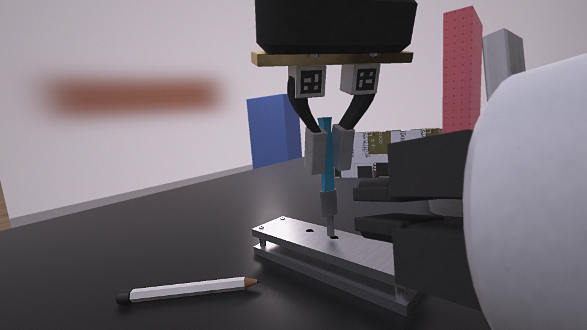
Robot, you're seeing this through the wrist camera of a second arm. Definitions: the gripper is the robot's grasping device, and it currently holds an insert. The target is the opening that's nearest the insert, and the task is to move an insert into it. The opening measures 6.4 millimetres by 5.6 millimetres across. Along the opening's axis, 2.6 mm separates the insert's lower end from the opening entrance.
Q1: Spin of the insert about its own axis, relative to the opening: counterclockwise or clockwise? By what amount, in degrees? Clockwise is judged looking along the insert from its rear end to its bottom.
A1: Unclear from this view: somewhere between 37.0° clockwise and 19.0° counterclockwise. I'd look again from closer, or from another side.
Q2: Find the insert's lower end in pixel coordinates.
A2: (330, 235)
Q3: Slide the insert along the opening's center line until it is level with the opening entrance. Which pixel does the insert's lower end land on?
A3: (330, 238)
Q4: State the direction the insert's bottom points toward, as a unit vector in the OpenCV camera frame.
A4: [0.07, 0.99, 0.14]
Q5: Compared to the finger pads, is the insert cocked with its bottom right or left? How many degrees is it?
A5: 1.2° left
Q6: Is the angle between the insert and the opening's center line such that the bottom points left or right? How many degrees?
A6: 0.2° left
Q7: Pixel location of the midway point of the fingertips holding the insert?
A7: (327, 167)
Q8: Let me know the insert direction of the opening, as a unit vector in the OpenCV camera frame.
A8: [0.07, 0.99, 0.15]
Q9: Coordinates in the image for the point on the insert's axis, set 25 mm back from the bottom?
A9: (328, 199)
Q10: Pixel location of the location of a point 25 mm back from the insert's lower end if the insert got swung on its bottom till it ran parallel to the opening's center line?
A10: (328, 199)
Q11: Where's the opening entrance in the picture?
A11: (334, 237)
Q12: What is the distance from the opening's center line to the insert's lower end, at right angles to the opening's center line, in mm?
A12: 3.3
